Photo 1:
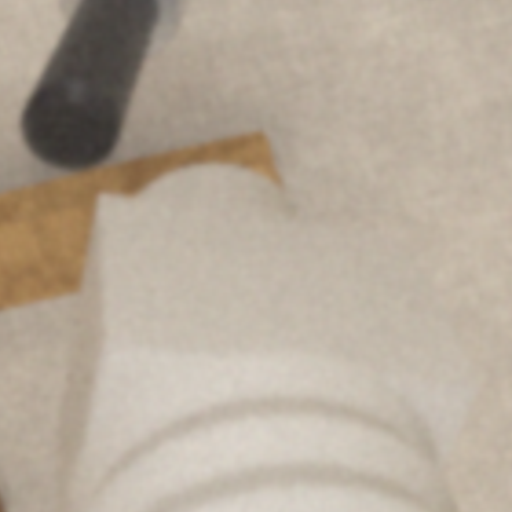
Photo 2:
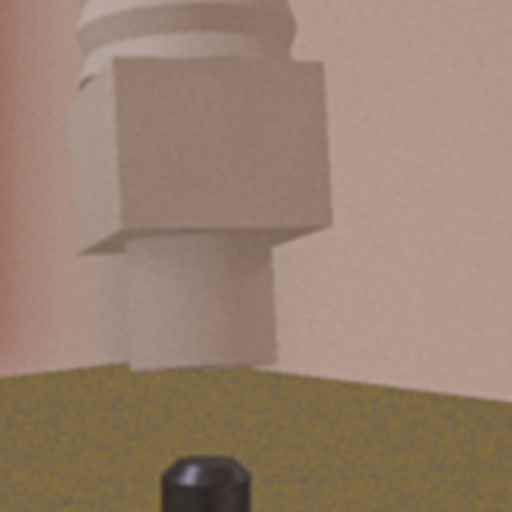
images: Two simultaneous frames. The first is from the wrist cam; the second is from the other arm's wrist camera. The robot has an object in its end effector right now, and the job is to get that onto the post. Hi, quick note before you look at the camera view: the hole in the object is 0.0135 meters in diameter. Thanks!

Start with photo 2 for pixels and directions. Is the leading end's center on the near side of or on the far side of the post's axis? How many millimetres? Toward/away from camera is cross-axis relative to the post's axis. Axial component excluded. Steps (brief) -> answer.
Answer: Photo 2: leading end at [204, 368], post at [206, 461]
Photo 1: leading end at [208, 244], post at [67, 133]
Let g be the gap along the axis, d the offset away from photo 2's camera, and s the offset to the right in photo 2
s ≈ -0.4 mm
In photo 2 it looks 14.3 mm out along the axis: 0.98 g + 0.2 d = 14.3
In photo 1 it looks 20.9 mm across the axis (right is positive): 0.99 d - 0.1 s = 20.9
Solving: g = 10.3 mm, d = 21.1 mm
So: 21.1 mm to the far side
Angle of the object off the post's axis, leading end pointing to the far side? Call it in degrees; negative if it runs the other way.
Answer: -9
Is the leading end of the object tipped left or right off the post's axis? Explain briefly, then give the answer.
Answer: Leading end at [204, 368]
50 mm back along its center line: [187, 47]
If it were straight, that would be at [207, 38]
The difference has a component of 20.1 px left
At about 6.55 px/mm, that's 20.1 / 6.55 = 3.1 mm
Its tail end leans asin(3.1 / 50) = 4° that way, so its leading end points right
So: Right
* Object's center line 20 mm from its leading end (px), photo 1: [226, 342]
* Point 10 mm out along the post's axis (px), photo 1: [52, 169]
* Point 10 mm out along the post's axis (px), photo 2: [207, 390]
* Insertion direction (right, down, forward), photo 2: [-0.01, 0.99, 0.13]
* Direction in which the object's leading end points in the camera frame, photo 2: [0.05, 1.00, -0.02]
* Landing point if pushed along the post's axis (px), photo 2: [204, 434]
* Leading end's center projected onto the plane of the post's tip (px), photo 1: [214, 203]
